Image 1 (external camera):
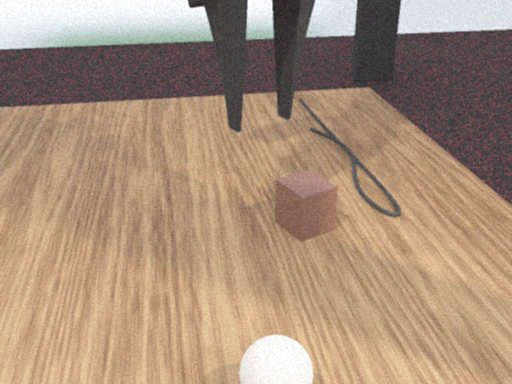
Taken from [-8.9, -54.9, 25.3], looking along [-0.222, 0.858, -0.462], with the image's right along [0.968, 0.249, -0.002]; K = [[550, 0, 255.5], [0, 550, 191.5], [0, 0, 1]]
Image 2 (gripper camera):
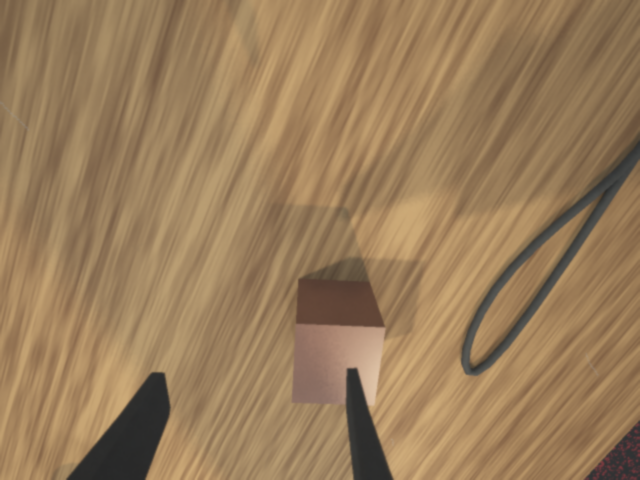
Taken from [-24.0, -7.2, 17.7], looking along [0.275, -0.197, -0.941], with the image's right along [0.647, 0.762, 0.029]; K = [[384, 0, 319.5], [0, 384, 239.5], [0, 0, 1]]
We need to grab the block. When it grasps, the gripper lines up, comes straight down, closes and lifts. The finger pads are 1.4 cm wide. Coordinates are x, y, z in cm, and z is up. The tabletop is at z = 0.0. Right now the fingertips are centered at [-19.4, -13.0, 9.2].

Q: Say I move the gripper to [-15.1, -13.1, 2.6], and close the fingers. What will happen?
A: It's held firmly, and lifts cleanly.

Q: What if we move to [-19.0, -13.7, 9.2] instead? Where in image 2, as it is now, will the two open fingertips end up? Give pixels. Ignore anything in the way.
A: [161, 412] and [335, 408]

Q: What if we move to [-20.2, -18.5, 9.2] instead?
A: [19, 475] and [185, 470]
